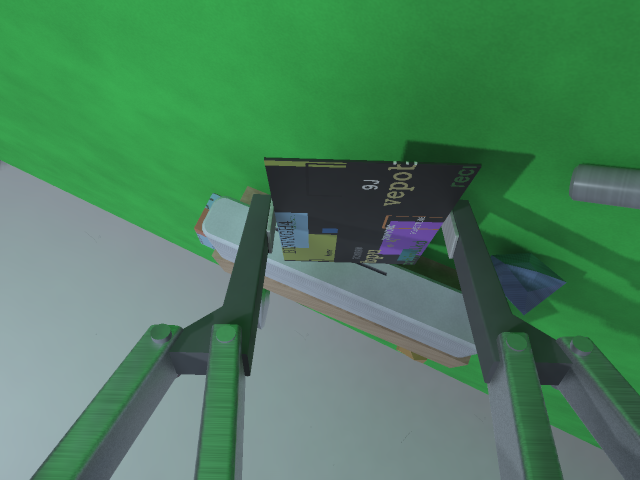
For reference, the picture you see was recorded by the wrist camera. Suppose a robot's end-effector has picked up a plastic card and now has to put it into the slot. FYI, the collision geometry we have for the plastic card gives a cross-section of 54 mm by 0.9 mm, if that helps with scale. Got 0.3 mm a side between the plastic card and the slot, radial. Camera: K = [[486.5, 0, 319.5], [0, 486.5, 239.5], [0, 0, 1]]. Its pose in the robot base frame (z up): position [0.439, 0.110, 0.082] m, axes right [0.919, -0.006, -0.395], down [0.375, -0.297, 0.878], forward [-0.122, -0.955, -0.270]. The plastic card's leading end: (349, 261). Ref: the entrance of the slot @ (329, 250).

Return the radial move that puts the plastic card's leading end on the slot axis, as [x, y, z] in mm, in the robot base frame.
[-10.8, 0.0, -4.1]

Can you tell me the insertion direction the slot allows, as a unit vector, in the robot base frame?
[0.00, -1.00, 0.00]

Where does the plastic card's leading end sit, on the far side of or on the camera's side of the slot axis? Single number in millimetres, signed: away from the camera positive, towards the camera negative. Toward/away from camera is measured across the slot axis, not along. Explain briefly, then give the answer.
Tip at (349, 261), slot at (329, 250)
Gap along the axis ≈ 11.3 mm
Pushed straight in, it lands at (348, 268)
Its miss has a component of 15.2 px towards the camera
Scale that way ≈ 2.2 px/mm
Offset = 15.2 / 2.2 = 6.9 mm
Answer: -6.9

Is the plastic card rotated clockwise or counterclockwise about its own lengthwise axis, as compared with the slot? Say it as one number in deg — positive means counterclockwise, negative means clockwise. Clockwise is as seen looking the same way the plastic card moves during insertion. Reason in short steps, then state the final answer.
Across its tip, its midline runs from (287, 259) to (411, 263)
Matched to the slot, that would run from (293, 238) to (407, 285)
So it's rolled about 22° counterclockwise
Answer: 22

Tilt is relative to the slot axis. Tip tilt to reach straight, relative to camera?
2° away from the camera.

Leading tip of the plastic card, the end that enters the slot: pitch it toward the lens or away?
Away

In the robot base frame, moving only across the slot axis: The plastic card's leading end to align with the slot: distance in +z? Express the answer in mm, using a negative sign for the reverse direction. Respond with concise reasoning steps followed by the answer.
Move right ≈ -9.3 mm, along [0.96, 0.00, -0.28]
Move away from the camera ≈ 6.9 mm, along [-0.28, 0.00, -0.96]
z: -9.3 × -0.28 + 6.9 × -0.96 = -4.0 mm
Answer: -4.0

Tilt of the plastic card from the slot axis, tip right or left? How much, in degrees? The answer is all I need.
Left, 1°

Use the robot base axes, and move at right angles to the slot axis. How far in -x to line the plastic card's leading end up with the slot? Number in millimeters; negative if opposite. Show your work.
Move right ≈ -9.3 mm, along [0.96, 0.00, -0.28]
Move away from the camera ≈ 6.9 mm, along [-0.28, 0.00, -0.96]
x: -9.3 × 0.96 + 6.9 × -0.28 = -10.9 mm
Answer: 10.9

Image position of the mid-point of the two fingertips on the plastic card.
(359, 208)

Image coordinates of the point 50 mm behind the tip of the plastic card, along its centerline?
(360, 216)

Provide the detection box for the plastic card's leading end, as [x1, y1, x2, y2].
[287, 258, 411, 264]

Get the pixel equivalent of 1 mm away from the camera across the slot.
2.2
